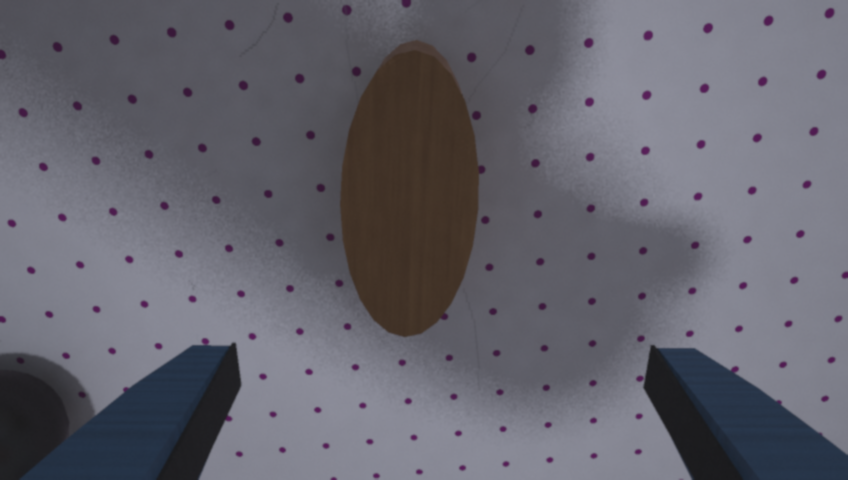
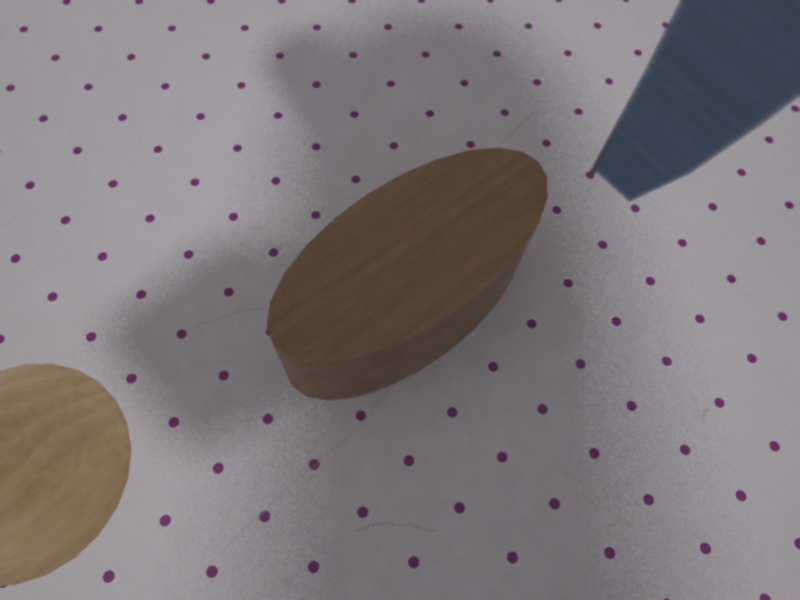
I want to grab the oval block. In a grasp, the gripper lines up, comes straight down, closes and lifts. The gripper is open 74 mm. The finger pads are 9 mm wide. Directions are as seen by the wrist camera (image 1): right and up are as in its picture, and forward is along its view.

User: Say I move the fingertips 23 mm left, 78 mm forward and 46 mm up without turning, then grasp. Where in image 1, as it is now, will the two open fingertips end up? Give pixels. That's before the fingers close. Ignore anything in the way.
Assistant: [243, 166] and [479, 167]

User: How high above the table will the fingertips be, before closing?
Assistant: 12 mm

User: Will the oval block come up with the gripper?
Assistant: Yes.

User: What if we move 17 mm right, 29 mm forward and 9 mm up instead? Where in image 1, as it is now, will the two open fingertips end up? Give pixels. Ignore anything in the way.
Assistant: [351, 297] and [671, 299]

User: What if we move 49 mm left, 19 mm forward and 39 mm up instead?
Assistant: [37, 161] and [383, 163]

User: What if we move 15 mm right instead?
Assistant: [320, 364] and [728, 366]

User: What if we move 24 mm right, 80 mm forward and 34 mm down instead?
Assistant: [393, 420] and [626, 421]

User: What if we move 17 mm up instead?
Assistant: [239, 272] and [646, 274]

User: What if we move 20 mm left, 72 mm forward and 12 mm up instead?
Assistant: [245, 275] and [490, 276]

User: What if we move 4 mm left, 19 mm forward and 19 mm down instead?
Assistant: [247, 435] and [594, 437]
